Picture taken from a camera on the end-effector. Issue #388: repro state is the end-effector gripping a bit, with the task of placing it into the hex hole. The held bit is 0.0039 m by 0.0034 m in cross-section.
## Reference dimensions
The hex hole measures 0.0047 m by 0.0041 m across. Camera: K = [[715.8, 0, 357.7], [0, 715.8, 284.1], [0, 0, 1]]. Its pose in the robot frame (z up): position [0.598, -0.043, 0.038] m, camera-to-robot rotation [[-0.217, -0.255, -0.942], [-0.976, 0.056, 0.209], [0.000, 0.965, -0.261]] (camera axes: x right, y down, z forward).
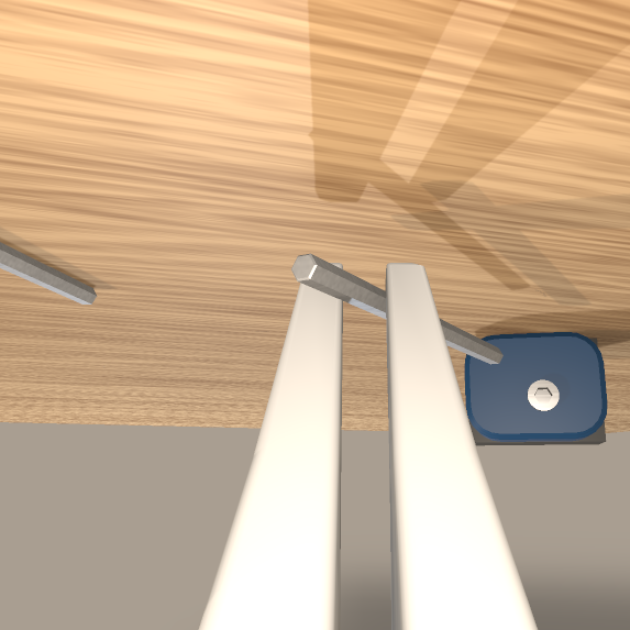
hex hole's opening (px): [543, 395]
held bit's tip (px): [495, 356]
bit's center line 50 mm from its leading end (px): [396, 310]
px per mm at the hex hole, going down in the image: 3.9
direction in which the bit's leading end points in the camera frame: [0.48, 0.23, 0.85]
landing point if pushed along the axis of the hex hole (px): [499, 377]
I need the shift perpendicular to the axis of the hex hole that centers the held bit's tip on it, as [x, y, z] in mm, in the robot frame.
[0.0, -10.8, 4.9]
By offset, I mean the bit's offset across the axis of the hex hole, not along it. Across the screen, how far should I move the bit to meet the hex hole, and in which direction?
10.8 mm to the right
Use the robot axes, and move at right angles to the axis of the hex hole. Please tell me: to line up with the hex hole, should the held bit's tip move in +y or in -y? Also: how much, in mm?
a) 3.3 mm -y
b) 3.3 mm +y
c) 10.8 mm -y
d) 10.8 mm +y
c
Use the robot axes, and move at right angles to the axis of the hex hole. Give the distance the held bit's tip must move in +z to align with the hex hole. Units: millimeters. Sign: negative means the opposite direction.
+4.9
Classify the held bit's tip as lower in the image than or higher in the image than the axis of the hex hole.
higher
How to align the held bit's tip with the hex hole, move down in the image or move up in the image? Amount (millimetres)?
down, 4.9 mm
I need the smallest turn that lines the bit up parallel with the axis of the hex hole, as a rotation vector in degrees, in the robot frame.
[0, 0, -16]
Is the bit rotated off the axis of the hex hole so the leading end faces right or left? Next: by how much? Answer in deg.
right, 16°
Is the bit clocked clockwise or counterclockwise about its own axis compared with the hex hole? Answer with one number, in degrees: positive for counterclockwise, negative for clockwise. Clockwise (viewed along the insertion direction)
0
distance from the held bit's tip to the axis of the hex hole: 11.9 mm
